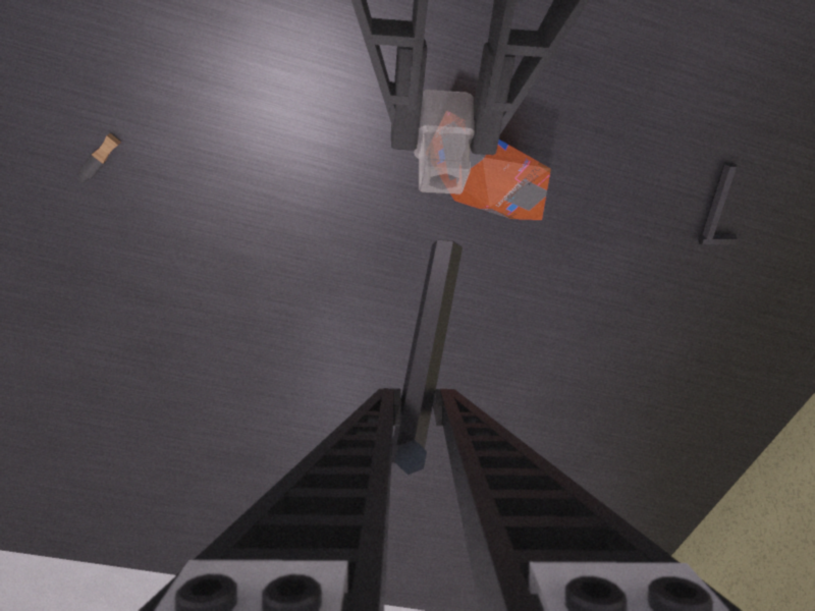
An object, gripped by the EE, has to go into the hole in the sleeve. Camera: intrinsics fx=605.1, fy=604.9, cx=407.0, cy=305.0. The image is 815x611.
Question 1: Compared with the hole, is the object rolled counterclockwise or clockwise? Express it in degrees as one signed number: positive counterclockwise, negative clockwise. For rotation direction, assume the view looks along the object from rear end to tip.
-12
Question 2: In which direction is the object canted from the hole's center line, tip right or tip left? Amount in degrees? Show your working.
Tip at [447, 244]
50 mm back along its center line: [413, 420]
If it were straight, that would be at [450, 423]
The difference has a component of 37.4 px left
At about 3.85 px/mm, that's 37.4 / 3.85 = 9.7 mm
Its rear end leans asin(9.7 / 50) = 11° that way, so its tip points right
So: Right, 11 degrees
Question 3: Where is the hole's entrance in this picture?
[443, 181]
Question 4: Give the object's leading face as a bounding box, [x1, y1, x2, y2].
[435, 239, 460, 248]
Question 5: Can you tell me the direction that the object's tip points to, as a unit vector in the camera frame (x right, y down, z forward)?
[0.20, -0.95, 0.23]
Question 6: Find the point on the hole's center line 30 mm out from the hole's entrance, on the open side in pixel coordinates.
[445, 278]
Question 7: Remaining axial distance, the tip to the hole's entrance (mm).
19.5 mm
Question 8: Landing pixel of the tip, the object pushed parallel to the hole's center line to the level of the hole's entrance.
[446, 182]
